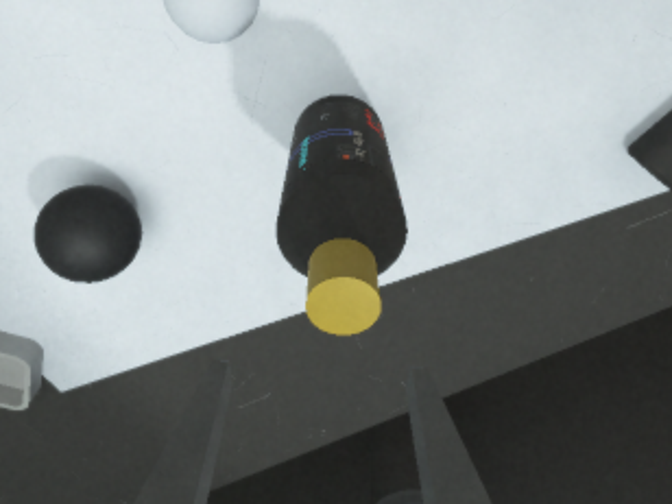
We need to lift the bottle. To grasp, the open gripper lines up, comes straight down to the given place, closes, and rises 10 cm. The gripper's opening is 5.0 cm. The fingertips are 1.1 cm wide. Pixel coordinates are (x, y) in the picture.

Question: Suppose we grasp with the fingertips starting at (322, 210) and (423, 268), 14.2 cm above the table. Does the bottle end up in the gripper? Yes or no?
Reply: No
